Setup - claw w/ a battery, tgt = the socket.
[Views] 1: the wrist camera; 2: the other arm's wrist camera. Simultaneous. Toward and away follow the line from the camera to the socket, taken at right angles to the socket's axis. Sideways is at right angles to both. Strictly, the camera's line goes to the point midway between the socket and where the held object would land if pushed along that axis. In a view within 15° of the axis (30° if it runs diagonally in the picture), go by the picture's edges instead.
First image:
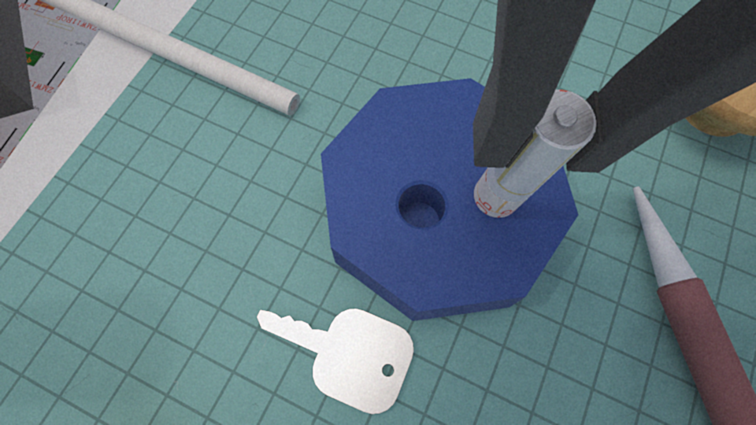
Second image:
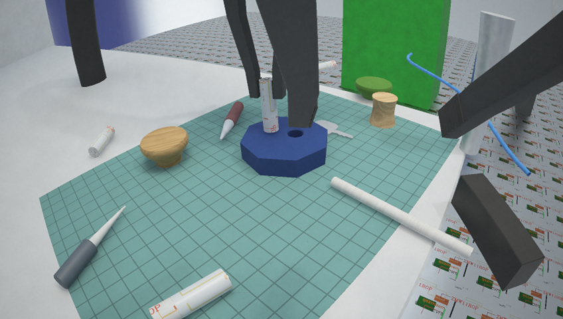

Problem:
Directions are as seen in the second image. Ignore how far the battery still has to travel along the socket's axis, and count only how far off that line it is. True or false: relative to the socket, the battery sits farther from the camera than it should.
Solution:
True
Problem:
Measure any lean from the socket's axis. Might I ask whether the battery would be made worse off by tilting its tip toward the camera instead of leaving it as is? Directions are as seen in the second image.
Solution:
Yes
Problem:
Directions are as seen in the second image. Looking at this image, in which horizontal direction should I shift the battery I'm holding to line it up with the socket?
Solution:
To the right.
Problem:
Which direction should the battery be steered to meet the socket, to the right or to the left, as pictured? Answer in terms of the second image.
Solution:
It should be steered to the right.
